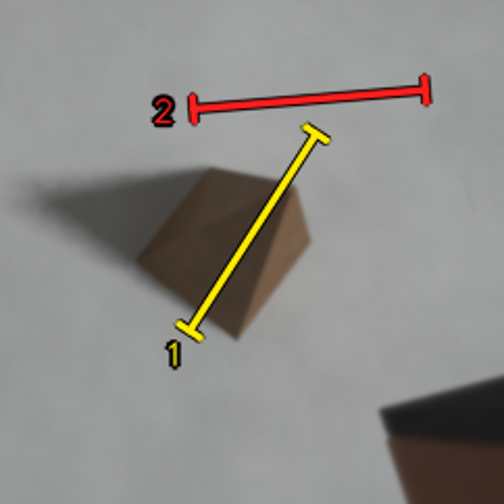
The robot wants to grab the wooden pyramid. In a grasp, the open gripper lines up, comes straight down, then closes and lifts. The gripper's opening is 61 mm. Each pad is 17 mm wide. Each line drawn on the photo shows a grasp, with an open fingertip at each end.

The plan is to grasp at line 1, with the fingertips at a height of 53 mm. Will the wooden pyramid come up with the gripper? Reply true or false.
true
